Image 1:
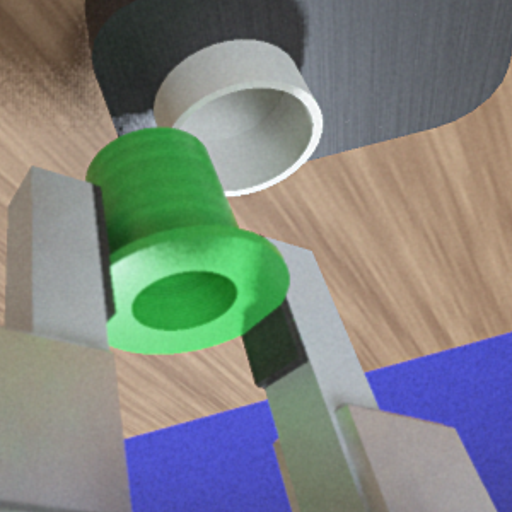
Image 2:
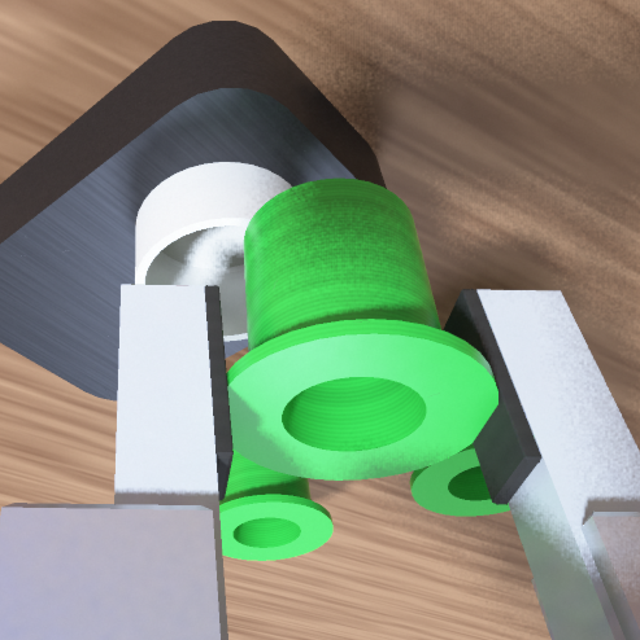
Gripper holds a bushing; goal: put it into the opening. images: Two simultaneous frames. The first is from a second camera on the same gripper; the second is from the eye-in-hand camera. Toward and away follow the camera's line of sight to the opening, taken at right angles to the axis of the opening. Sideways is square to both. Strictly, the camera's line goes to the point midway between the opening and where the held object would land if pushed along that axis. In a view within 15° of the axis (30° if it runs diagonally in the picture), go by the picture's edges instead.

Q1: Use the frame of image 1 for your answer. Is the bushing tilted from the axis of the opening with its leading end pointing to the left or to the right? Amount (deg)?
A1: Left, 3°

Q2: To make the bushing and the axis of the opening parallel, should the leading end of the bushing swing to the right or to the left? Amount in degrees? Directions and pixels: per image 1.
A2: Right, 3°
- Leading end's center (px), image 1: [147, 175]
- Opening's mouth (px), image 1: [241, 144]
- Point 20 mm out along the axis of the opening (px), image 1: [271, 223]
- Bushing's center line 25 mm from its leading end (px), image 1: [177, 279]
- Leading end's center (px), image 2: [327, 241]
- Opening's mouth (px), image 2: [225, 285]
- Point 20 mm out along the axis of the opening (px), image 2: [235, 388]
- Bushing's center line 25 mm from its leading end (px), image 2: [348, 385]
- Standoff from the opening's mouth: 2.4 mm
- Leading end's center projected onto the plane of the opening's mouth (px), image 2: [324, 230]
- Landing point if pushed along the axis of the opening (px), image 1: [145, 167]

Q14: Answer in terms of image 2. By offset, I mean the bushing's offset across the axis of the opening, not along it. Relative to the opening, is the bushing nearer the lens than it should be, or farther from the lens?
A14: Nearer

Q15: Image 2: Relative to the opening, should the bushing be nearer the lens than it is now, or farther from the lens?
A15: Farther
